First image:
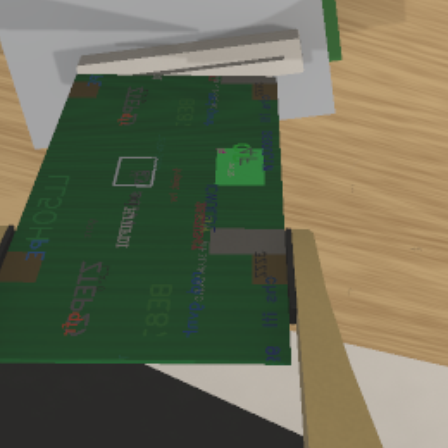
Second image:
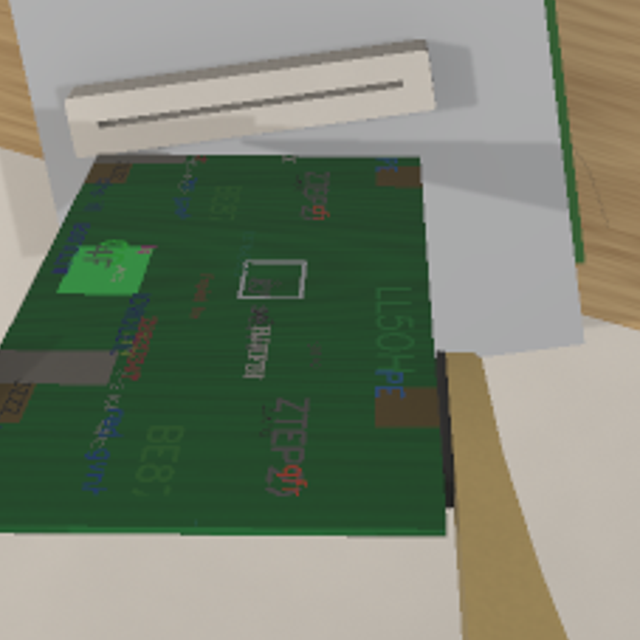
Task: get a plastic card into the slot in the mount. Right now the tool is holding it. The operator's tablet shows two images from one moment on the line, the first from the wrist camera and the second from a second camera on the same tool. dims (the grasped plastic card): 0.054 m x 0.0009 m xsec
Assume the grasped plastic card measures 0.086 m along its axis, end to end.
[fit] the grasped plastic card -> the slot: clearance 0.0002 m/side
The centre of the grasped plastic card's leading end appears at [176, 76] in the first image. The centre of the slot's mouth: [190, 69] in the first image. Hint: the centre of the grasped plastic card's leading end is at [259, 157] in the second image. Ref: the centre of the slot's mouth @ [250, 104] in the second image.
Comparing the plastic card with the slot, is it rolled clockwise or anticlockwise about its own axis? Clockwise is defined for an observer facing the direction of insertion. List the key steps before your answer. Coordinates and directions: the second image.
Across its leading end, its midline runs from [106, 155] to [411, 159]
Matched to the slot, that would run from [109, 177] to [410, 136]
So it's rolled about 9° clockwise
Answer: clockwise
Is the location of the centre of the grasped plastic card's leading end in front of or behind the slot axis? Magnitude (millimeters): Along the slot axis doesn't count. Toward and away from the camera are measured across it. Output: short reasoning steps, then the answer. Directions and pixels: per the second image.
The second image: leading end at [259, 157], slot at [250, 104]
The first image: leading end at [176, 76], slot at [190, 69]
Let g be the gap along the axis, d the offset away from the second image's camera, and s the offset to the right in the second image
s ≈ 3.7 mm
In the second image it looks 8.1 mm out along the axis: 0.4 g + 0.92 d - 0.02 s = 8.1
In the first image it looks 2.3 mm out along the axis: 0.54 g - 0.84 d - 0.07 s = 2.3
Solving: g = 11.1 mm, d = 4.1 mm
Answer: behind, 4.1 mm
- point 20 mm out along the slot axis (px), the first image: [184, 110]
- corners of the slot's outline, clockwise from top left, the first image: [100, 78], [280, 56], [280, 60], [101, 82]
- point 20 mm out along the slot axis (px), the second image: [237, 154]
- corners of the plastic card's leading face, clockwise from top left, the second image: [106, 153], [411, 156], [411, 161], [106, 158]
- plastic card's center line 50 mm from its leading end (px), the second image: [222, 327]
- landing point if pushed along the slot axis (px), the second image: [265, 130]
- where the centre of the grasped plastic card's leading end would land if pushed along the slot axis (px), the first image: [180, 54]
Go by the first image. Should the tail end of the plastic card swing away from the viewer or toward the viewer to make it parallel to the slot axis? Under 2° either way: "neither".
neither
